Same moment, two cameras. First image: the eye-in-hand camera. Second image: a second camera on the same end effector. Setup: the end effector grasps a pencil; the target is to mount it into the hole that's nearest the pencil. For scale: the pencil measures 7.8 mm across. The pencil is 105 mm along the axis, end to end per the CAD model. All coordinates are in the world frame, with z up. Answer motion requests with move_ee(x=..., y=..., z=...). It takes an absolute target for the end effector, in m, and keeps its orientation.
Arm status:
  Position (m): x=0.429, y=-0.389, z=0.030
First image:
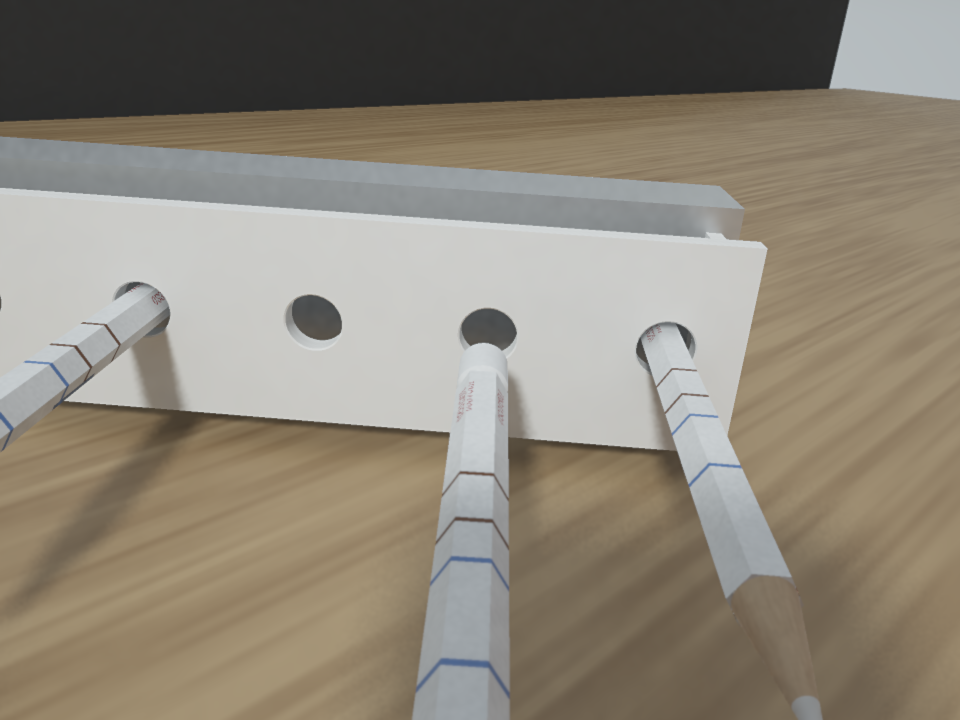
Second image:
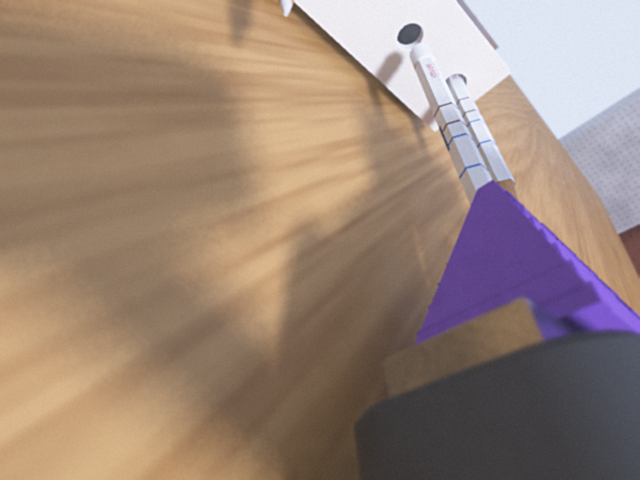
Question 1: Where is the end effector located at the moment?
x=0.429, y=-0.389, z=0.030
